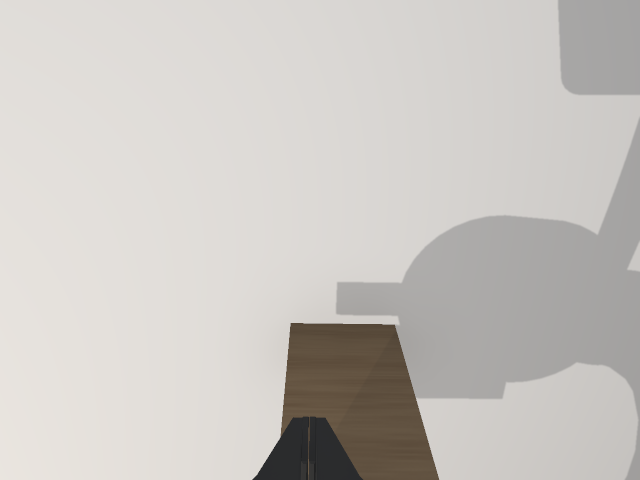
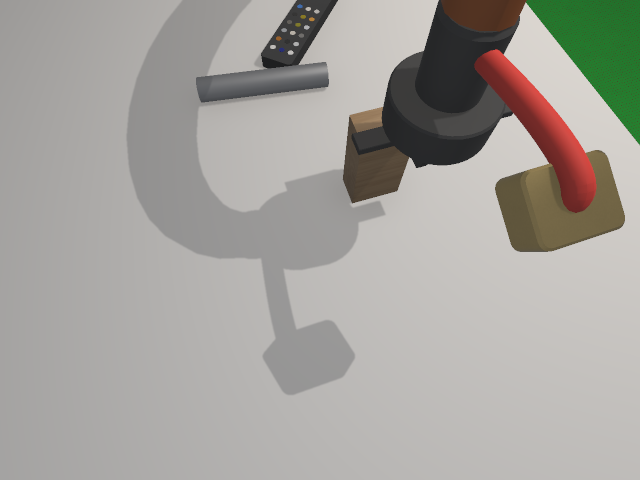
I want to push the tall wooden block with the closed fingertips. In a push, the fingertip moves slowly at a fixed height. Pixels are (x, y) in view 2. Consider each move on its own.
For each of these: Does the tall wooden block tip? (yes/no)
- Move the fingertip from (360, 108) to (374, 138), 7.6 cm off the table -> yes
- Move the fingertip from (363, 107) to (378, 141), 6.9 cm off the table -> yes
